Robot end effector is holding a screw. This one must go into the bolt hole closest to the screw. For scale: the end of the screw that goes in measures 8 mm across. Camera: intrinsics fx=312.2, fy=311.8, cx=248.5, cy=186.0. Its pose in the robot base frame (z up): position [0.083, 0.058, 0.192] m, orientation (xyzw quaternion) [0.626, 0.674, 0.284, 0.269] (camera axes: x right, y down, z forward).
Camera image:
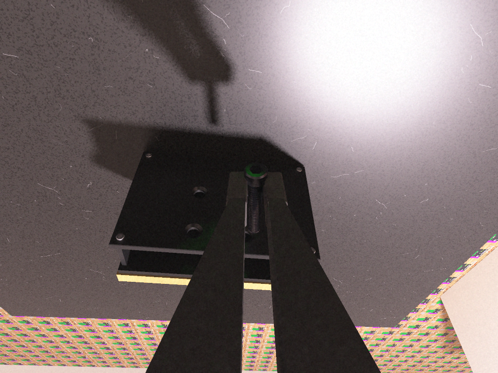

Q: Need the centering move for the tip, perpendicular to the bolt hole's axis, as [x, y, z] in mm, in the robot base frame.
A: [-0.2, -4.3, -1.5]

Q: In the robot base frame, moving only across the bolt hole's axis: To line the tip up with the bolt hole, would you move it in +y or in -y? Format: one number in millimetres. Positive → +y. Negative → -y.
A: -4

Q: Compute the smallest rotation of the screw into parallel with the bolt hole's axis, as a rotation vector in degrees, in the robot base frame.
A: [0, 0, -6]

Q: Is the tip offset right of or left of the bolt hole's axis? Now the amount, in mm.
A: right, 5 mm

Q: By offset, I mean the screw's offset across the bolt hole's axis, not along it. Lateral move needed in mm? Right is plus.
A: -5 mm

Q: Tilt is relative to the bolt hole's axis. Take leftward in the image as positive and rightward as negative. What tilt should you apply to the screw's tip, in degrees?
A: 6°

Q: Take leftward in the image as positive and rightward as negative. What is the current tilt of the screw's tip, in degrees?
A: -6°
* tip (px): [254, 228]
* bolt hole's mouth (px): [245, 234]
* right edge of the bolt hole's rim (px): [252, 236]
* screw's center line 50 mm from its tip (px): [256, 170]
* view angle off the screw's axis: 36°
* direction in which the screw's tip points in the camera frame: [-0.01, 0.69, 0.72]
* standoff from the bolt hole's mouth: 9 mm
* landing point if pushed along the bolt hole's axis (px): [252, 237]
